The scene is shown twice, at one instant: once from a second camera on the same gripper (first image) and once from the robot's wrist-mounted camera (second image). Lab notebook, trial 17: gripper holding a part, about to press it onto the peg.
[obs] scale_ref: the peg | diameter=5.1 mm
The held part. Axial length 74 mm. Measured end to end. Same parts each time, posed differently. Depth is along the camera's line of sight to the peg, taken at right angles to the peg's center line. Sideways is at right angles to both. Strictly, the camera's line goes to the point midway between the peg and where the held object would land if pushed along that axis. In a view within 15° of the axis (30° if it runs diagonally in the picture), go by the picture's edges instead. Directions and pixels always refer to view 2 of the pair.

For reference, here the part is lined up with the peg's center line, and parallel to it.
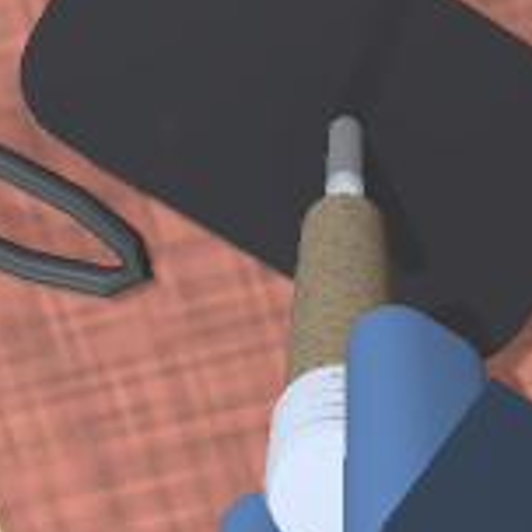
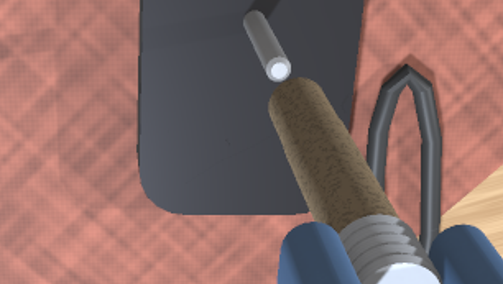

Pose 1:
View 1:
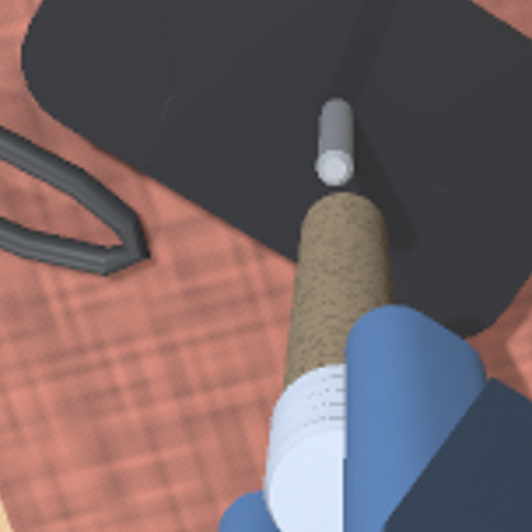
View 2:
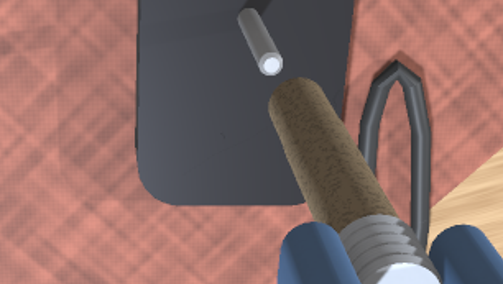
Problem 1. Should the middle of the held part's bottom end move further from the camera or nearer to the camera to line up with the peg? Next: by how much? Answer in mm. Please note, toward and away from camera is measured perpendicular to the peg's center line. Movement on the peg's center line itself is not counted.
1.4 mm further
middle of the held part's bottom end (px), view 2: (296, 104)
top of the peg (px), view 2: (271, 65)
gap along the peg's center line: 29.3 mm

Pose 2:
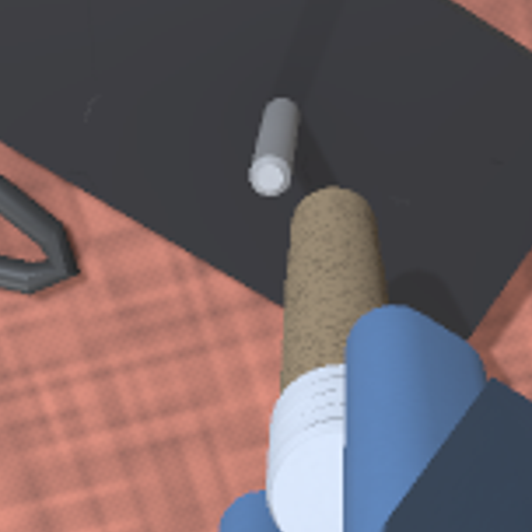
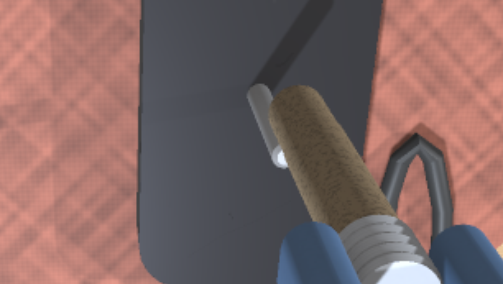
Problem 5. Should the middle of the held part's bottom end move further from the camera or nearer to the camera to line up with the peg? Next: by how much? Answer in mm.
8.2 mm further
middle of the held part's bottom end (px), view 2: (296, 112)
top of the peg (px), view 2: (285, 157)
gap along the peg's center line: 2.1 mm

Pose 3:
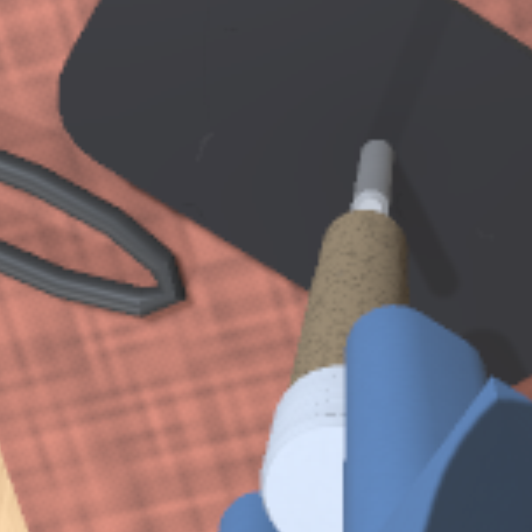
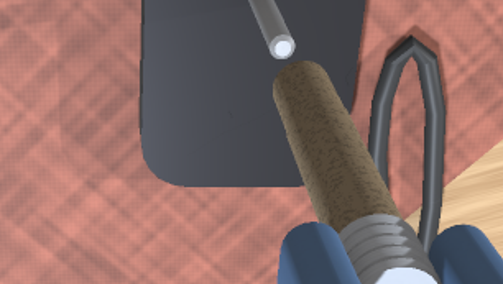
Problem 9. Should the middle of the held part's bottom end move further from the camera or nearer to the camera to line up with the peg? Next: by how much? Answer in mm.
0.0 mm
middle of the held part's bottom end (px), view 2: (300, 87)
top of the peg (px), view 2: (282, 48)
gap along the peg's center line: 20.9 mm

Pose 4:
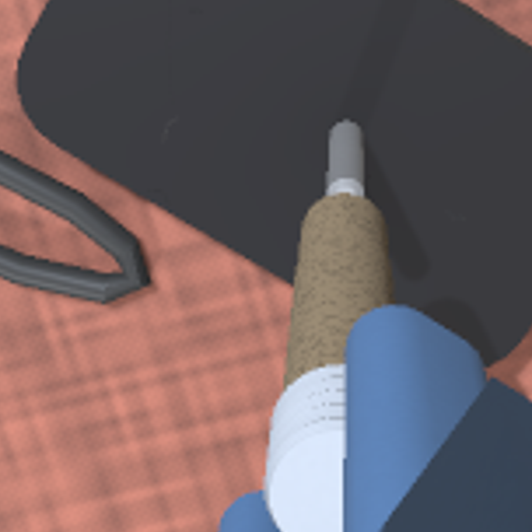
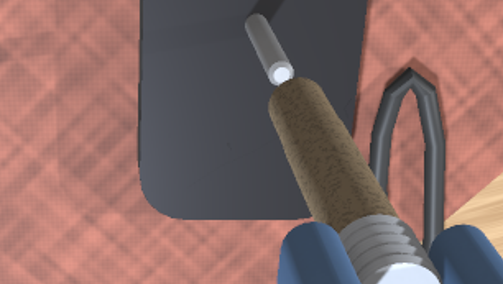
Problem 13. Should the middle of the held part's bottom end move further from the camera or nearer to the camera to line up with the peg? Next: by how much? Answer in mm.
0.1 mm nearer
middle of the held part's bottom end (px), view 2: (296, 104)
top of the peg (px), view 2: (281, 75)
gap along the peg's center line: 17.1 mm

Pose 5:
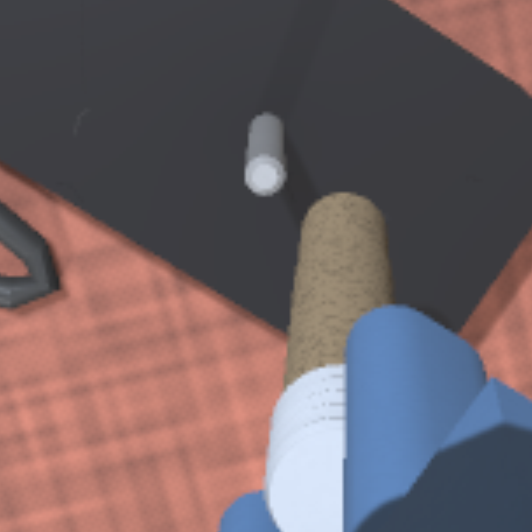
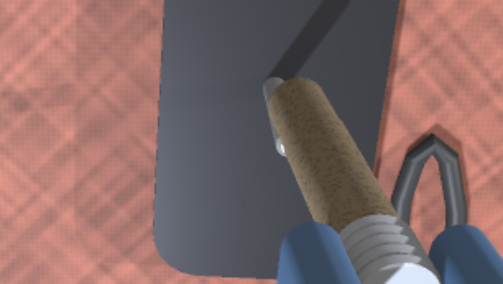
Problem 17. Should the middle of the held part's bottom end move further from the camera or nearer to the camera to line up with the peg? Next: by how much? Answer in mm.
10.7 mm further
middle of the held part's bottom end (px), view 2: (296, 104)
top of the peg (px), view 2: (289, 146)
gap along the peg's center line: 8.2 mm
